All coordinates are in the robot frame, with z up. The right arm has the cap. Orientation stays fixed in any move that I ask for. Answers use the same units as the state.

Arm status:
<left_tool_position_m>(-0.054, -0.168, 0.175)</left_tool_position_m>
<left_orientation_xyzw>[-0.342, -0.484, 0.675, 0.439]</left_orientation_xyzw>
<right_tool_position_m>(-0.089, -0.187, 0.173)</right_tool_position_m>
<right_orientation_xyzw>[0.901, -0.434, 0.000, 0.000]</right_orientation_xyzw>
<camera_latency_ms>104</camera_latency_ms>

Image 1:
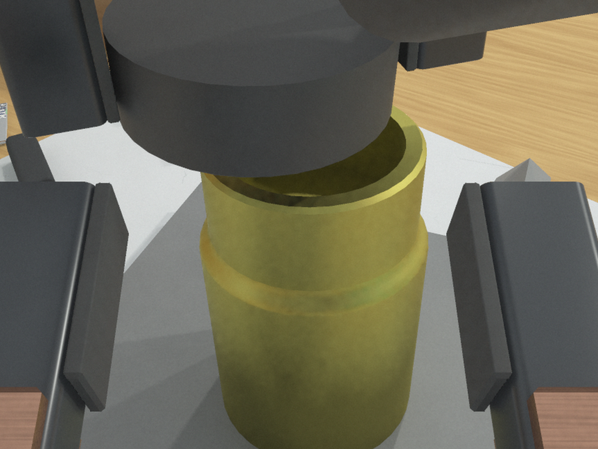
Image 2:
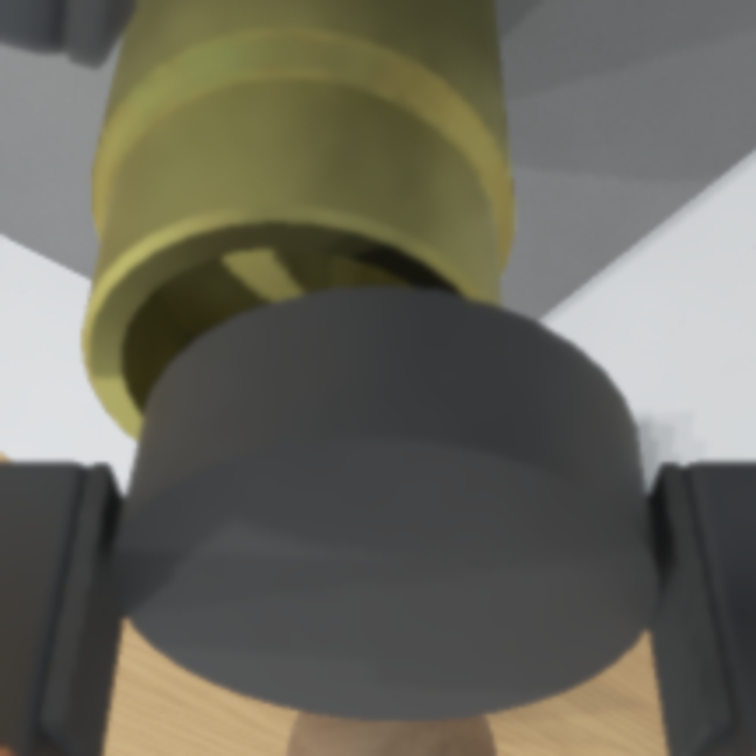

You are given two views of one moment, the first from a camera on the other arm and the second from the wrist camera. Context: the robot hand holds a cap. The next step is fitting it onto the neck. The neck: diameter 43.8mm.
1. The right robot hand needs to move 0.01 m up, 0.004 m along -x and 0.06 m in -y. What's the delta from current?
(-0.004, -0.060, 0.010)
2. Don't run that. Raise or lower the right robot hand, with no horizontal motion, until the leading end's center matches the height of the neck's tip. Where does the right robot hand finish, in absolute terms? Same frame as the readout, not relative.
(-0.089, -0.187, 0.164)
